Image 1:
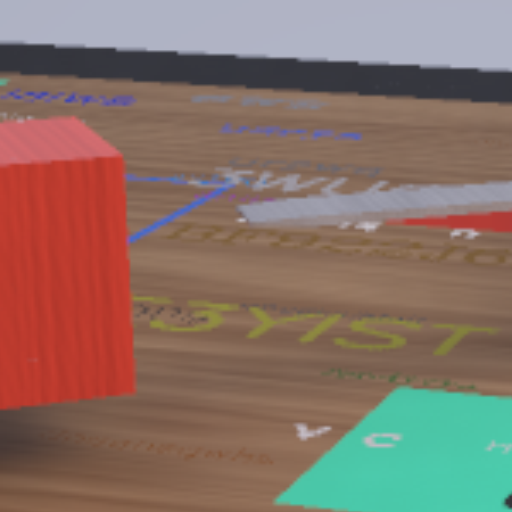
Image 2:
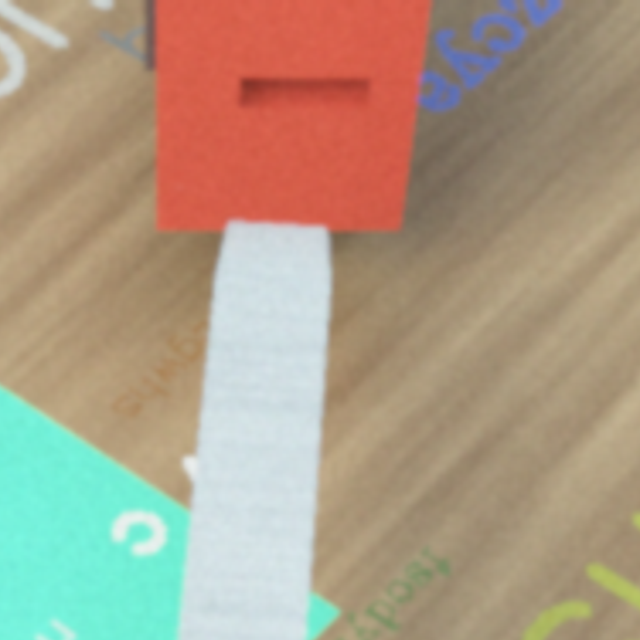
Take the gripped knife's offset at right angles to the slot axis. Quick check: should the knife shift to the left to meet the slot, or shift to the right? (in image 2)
It should shift to the right.

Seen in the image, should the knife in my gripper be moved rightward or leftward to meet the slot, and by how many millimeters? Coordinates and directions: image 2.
Rightward, 3 mm

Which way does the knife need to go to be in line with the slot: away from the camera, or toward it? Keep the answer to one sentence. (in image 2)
It needs to go away from the camera.

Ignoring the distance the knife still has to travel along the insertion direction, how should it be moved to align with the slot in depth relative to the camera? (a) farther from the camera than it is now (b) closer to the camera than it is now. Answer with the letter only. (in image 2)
a

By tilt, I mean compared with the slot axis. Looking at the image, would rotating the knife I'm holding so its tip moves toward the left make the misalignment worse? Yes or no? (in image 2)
No

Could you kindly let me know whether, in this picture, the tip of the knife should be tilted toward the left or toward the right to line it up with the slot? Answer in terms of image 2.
The tip should be tilted toward the left.

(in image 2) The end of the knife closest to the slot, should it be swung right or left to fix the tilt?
It should be swung left.
